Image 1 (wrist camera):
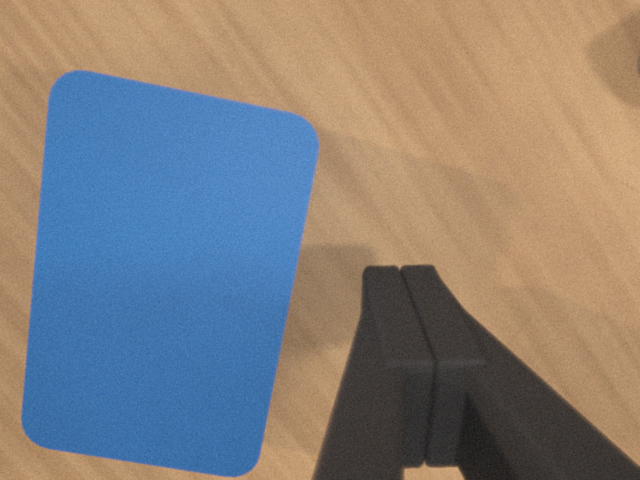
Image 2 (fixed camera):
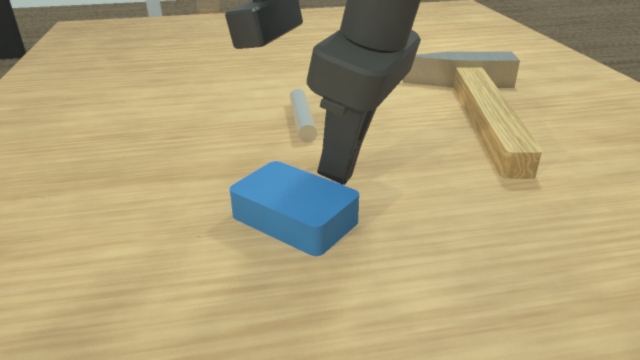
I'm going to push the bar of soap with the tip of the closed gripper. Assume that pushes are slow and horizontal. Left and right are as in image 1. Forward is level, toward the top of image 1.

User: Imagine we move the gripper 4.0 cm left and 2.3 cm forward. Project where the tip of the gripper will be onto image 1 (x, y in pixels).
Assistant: [221, 214]

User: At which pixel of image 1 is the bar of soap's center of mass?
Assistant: [178, 276]

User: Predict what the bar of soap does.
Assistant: It slides, and turns counterclockwise by about 15° (seen from above).
